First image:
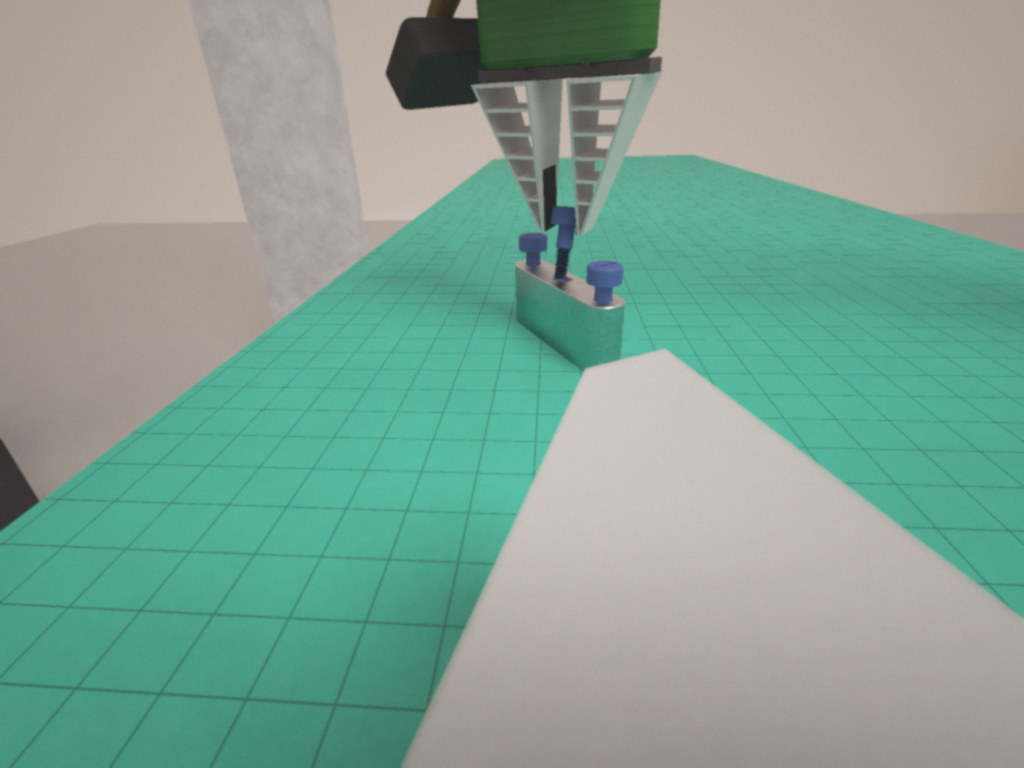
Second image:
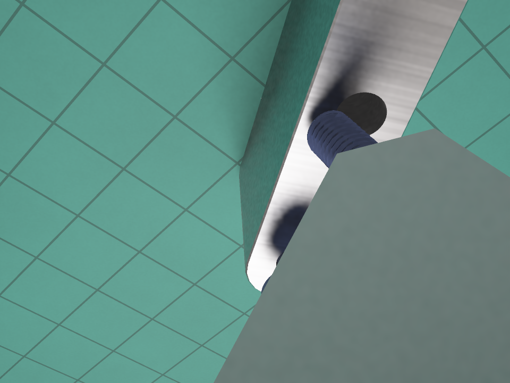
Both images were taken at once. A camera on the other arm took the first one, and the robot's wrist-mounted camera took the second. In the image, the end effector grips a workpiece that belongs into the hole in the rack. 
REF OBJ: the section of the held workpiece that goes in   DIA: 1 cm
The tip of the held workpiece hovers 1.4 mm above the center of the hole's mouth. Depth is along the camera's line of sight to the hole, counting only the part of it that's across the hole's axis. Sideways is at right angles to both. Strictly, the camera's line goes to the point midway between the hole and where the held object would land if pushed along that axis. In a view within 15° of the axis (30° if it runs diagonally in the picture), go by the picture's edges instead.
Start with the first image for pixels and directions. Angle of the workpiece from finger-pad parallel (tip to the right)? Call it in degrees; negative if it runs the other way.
1
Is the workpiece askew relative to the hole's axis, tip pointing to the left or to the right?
left
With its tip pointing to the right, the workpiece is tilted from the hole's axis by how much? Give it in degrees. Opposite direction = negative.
-7
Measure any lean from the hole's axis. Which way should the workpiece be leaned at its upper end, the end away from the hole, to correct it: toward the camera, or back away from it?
Toward the camera
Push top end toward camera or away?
toward
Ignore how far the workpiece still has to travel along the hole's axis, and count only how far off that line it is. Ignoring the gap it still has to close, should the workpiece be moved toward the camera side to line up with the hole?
No
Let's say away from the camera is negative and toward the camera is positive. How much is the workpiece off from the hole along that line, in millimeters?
+6.6 mm
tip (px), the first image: (559, 280)
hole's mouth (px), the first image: (564, 279)
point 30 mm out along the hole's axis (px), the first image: (565, 228)
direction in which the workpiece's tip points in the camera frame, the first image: [-0.11, 0.97, 0.23]
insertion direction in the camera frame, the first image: [0.02, 0.88, 0.47]
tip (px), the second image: (328, 132)
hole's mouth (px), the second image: (360, 115)
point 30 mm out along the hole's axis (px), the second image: (398, 211)
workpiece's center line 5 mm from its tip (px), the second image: (339, 142)
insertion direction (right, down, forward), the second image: [-0.06, -0.61, 0.79]
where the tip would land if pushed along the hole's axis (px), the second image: (327, 128)
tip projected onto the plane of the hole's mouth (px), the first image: (559, 282)
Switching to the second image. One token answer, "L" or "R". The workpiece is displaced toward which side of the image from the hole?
L
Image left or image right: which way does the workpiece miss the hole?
Image left
